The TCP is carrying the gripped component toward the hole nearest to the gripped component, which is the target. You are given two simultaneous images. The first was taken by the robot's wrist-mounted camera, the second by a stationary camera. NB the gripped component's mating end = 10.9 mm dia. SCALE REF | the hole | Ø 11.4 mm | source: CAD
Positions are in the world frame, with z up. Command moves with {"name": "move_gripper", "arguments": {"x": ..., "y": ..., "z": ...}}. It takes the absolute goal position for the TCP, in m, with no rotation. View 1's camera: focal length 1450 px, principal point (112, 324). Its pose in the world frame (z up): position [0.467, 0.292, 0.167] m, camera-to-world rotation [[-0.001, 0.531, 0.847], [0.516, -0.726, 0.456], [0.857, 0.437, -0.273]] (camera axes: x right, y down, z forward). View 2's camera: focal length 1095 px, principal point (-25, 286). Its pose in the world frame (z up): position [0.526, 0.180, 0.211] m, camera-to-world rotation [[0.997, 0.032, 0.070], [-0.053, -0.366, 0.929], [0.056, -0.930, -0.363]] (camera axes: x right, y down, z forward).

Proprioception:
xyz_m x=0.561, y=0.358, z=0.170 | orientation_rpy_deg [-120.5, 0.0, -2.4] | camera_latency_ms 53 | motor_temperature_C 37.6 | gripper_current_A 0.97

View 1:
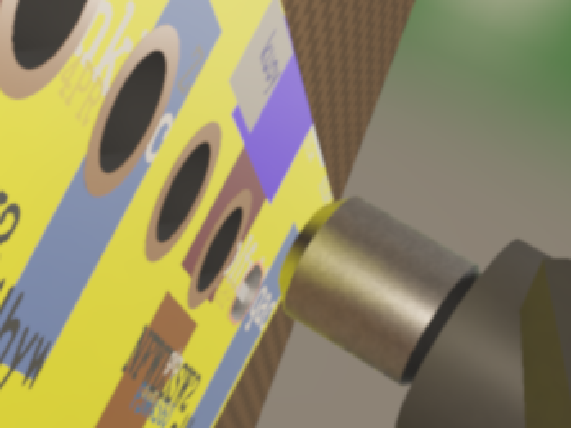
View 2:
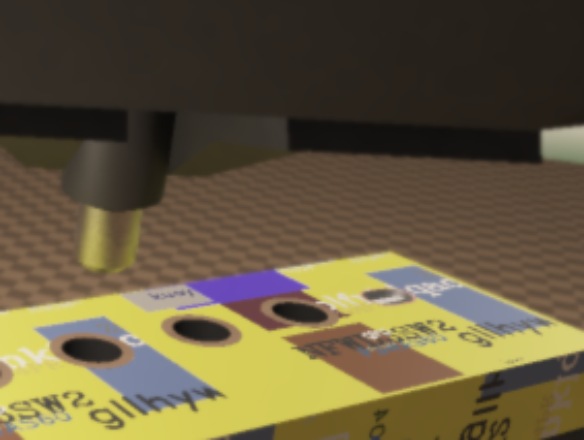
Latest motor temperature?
37.6 C
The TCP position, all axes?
x=0.561, y=0.358, z=0.170
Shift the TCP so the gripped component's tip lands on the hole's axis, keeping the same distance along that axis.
{"name": "move_gripper", "arguments": {"x": 0.562, "y": 0.363, "z": 0.170}}
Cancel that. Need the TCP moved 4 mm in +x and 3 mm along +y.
{"name": "move_gripper", "arguments": {"x": 0.565, "y": 0.361, "z": 0.170}}
